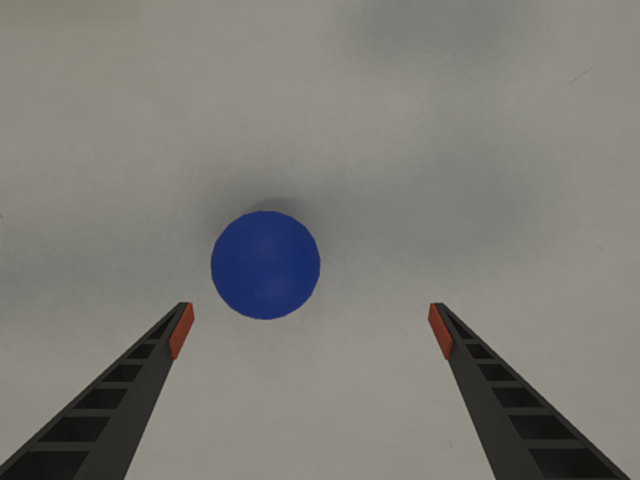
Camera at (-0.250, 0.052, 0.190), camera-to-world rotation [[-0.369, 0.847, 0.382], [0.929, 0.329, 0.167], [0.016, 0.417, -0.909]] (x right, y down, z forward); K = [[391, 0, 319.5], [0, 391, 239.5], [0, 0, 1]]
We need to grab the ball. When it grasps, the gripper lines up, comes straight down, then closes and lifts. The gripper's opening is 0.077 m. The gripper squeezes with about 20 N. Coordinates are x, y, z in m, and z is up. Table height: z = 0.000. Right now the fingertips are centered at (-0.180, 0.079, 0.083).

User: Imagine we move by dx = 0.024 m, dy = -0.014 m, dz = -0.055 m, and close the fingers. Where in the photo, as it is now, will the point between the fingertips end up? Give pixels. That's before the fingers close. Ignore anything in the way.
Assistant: (267, 273)

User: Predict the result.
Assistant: It's held firmly, and lifts cleanly.

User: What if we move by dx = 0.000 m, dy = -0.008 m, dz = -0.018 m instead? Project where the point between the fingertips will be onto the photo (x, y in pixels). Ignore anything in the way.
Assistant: (292, 276)

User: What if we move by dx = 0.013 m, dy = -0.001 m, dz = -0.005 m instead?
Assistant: (294, 330)

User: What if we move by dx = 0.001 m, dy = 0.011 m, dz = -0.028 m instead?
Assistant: (336, 281)
